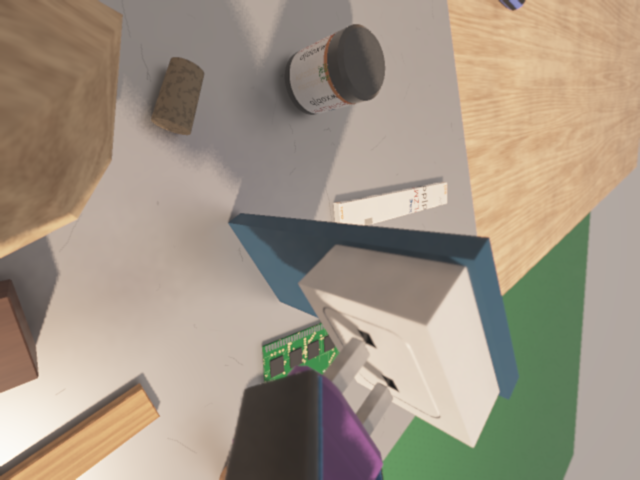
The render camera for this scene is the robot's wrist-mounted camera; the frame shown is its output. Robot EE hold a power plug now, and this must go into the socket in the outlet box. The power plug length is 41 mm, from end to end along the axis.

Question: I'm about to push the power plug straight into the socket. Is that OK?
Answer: Yes. It's lined up and straight, so push it straight in.
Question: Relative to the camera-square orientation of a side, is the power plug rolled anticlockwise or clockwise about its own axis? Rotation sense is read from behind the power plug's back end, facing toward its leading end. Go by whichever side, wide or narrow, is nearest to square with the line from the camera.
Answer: Anticlockwise
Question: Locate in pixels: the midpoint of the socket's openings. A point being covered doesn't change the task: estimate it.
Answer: (379, 362)
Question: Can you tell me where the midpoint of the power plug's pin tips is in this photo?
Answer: (374, 368)
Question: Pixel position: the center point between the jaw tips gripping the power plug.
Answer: (319, 431)
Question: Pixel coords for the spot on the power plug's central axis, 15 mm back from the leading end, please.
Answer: (344, 410)
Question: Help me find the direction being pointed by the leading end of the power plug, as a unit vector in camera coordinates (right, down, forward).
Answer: [0.63, -0.61, 0.47]
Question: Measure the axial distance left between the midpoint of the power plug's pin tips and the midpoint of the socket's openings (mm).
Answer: 2
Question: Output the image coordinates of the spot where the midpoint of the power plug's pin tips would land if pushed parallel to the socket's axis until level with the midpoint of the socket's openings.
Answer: (379, 362)
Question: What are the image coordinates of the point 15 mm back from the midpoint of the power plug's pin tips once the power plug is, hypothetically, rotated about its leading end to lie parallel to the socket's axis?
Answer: (344, 410)
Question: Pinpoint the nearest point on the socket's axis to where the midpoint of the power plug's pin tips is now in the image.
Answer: (375, 368)
